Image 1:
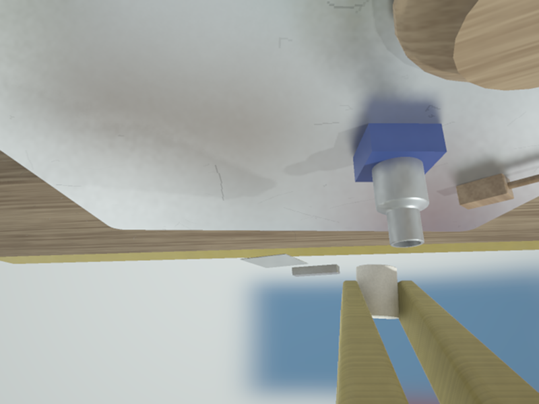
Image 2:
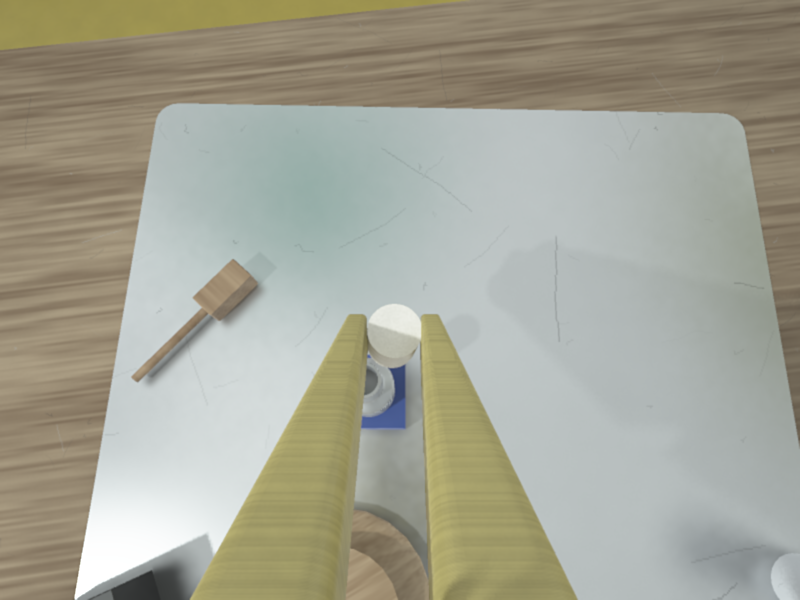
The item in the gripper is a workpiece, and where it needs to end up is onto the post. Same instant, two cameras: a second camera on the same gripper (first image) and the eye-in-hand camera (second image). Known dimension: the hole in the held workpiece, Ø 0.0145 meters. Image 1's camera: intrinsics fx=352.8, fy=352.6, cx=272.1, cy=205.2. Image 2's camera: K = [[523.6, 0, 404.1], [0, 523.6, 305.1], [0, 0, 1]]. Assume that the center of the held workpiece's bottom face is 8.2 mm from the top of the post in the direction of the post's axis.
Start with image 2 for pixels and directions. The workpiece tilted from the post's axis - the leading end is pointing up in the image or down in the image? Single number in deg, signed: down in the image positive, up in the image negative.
0

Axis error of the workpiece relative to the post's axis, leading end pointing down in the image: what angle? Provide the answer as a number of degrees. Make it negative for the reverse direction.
0

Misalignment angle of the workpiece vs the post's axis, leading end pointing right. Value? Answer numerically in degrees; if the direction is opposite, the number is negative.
-4

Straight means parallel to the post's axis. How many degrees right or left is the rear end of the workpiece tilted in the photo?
4° right.

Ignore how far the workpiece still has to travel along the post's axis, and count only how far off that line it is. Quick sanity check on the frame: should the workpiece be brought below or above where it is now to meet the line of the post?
Below

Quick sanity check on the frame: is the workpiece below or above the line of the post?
Above
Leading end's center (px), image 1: (376, 267)
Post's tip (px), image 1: (407, 243)
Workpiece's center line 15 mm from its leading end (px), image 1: (377, 301)
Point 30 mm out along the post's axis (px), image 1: (416, 316)
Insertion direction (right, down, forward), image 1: [0.00, -0.94, 0.34]
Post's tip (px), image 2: (362, 379)
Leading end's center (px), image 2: (391, 343)
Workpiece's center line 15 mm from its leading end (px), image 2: (393, 334)
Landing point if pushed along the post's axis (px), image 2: (392, 347)
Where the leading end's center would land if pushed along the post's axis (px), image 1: (374, 250)

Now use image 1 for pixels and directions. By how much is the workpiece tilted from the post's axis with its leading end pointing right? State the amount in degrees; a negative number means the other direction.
4
